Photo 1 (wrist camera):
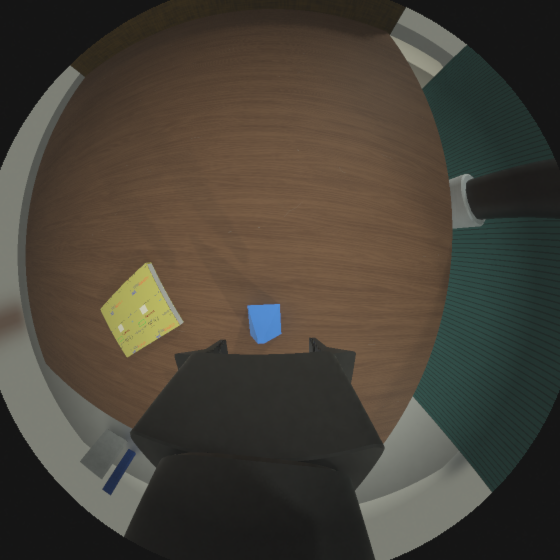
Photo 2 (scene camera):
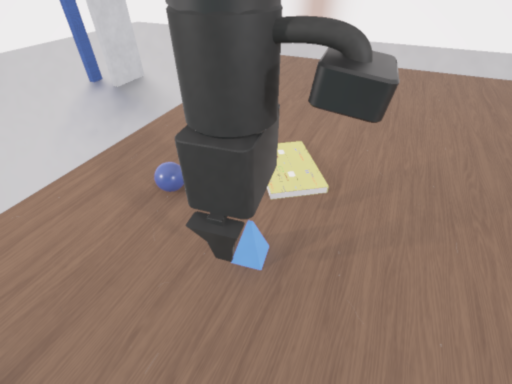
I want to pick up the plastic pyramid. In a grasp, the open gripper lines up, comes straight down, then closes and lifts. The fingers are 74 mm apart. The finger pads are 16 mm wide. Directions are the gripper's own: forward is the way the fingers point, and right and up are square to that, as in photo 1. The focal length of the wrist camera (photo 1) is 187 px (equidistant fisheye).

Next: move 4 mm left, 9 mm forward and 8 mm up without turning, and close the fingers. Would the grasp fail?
No
